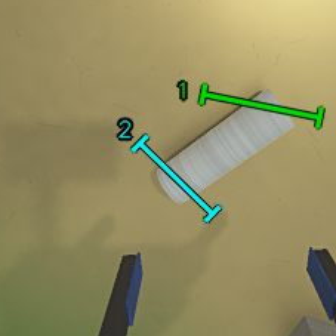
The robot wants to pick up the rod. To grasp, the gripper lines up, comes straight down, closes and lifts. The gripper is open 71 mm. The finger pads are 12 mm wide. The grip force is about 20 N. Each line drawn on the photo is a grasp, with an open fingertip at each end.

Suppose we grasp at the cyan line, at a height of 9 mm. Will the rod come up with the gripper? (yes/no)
yes
